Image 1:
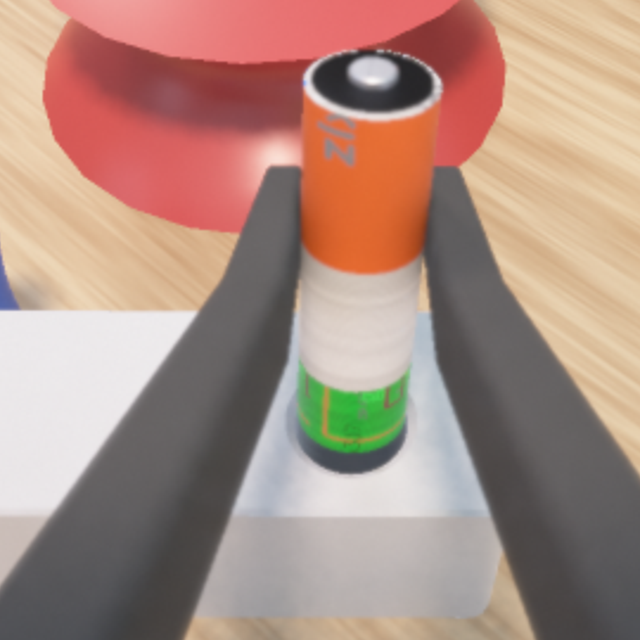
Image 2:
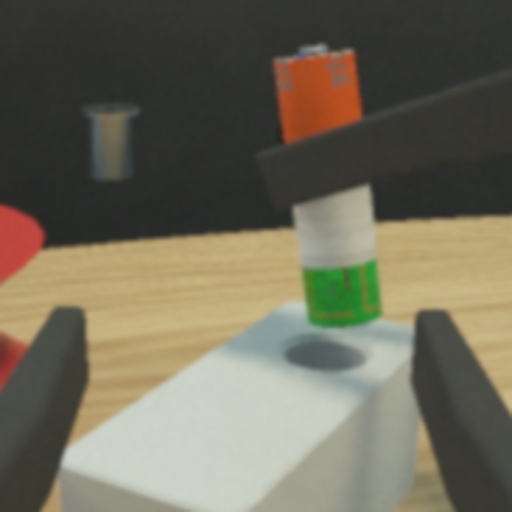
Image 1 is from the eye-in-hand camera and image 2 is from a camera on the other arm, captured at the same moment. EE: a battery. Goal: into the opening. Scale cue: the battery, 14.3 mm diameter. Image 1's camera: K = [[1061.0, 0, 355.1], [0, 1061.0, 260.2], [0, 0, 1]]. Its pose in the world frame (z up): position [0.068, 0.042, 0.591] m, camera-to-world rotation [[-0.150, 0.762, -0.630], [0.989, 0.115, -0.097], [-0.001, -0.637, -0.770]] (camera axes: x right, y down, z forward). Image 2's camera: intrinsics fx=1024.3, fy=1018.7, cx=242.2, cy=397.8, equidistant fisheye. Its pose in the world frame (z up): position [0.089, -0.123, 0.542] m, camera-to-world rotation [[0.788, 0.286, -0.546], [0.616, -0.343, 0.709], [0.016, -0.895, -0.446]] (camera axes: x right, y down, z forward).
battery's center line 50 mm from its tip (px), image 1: (373, 79)
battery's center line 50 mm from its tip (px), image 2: (313, 54)
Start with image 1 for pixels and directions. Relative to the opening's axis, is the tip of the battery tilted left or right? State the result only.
left
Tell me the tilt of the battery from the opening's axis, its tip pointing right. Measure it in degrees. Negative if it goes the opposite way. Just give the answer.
-2.8
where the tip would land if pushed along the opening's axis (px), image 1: (351, 442)
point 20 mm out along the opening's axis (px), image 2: (330, 253)
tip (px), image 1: (351, 413)
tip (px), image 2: (345, 318)
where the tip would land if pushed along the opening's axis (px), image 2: (343, 355)
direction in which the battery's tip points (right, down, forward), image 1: [-0.05, 0.78, 0.63]
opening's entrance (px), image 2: (325, 351)
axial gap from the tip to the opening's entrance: 7.6 mm
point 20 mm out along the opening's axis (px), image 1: (350, 335)
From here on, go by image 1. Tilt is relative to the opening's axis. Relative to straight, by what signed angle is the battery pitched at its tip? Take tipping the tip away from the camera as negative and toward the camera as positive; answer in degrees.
+11.4°
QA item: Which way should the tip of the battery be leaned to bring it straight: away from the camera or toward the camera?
The tip should be leaned 11.4° away from the camera.
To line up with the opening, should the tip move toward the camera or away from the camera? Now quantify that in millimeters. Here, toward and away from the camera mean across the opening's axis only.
away, 3.7 mm
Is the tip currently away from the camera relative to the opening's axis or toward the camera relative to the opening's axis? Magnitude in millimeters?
toward, 3.7 mm
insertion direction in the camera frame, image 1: [0.00, 0.64, 0.77]
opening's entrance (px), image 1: (351, 418)
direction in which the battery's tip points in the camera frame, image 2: [0.13, 0.94, 0.31]
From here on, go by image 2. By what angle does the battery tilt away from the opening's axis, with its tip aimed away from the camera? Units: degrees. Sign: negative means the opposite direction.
-7.1
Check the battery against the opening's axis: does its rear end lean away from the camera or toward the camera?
away
